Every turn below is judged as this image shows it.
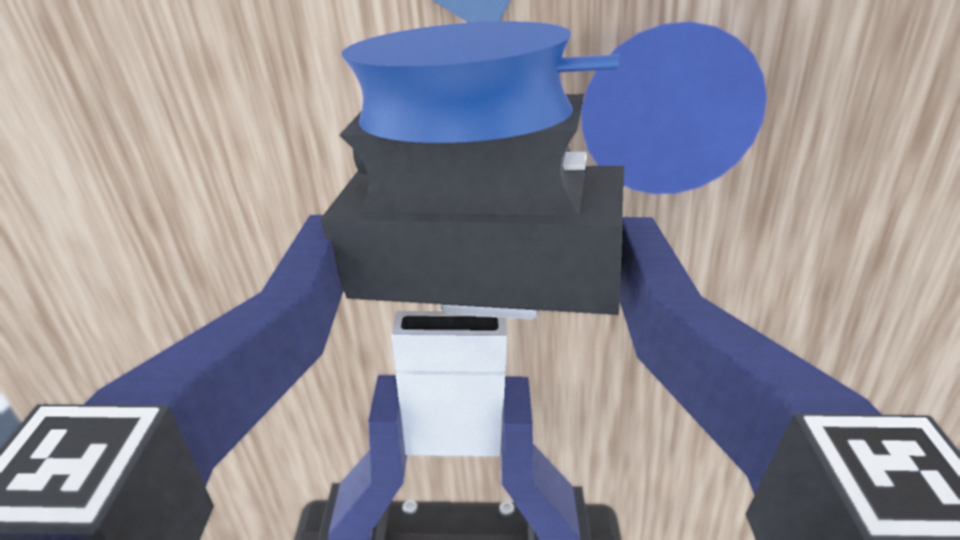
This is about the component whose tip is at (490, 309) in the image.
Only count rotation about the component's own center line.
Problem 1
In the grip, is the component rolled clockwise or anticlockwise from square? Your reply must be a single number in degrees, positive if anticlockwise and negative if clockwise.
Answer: -12
